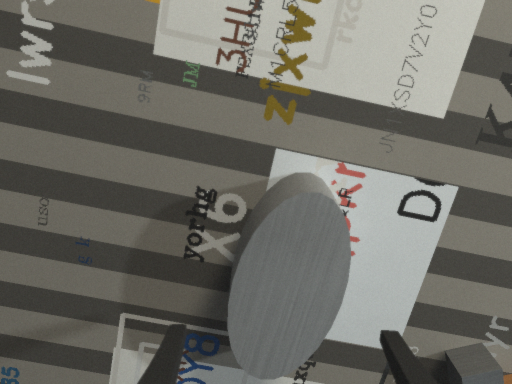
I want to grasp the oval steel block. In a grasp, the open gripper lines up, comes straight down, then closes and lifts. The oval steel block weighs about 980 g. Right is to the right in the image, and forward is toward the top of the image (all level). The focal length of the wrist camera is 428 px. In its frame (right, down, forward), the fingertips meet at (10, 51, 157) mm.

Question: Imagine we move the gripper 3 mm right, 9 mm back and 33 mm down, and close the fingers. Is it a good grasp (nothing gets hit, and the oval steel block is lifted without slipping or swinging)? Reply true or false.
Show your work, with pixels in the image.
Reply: Open fingertips: (206, 301) and (365, 306)
Their height above the table: 36 mm
Way in: clear.
Between the pads: nothing. They close 5 mm short of it.
Answer: false

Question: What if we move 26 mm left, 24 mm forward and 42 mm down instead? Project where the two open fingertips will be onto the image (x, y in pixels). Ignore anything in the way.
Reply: (140, 225) and (300, 230)
